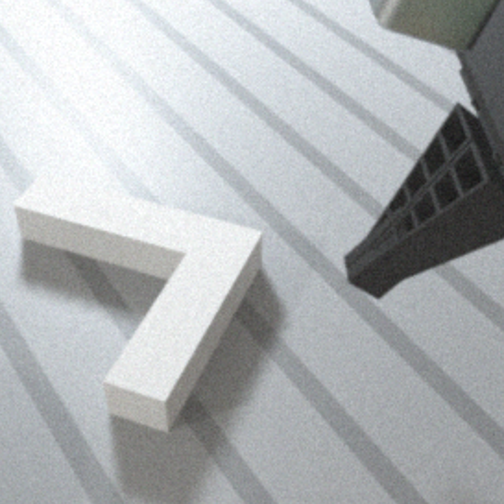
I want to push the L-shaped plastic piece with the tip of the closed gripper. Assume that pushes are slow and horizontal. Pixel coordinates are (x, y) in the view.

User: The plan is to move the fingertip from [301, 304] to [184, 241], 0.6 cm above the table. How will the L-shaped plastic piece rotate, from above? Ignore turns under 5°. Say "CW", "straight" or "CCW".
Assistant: CCW
